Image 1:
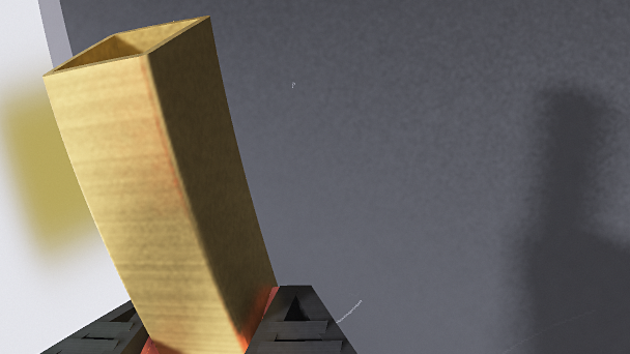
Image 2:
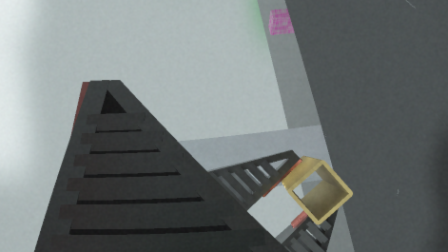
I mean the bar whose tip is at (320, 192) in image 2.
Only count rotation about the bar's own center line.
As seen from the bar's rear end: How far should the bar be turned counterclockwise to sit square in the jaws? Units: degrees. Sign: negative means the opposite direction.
-3.1
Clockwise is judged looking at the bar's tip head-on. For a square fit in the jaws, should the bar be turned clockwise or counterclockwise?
counterclockwise
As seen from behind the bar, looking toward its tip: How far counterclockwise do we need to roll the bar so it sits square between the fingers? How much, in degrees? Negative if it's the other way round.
-3.1
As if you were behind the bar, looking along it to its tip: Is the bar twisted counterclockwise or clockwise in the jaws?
counterclockwise
